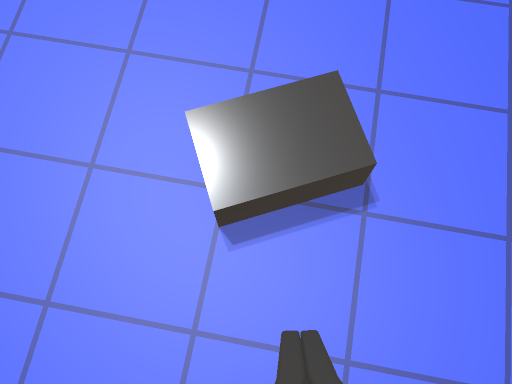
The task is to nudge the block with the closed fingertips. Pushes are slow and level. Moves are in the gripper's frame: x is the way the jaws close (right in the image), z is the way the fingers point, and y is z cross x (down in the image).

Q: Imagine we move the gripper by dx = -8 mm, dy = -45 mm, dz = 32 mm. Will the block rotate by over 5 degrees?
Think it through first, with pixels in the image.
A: The push goes from (299, 360) to (262, 151).
In the image, it goes mostly up.
The center of mass is at (277, 149). Projected to the push's height, it's at (278, 144).
The push's line passes left of the center of mass.
Pushing up, left of the center of mass, turns it clockwise.
Answer: Yes
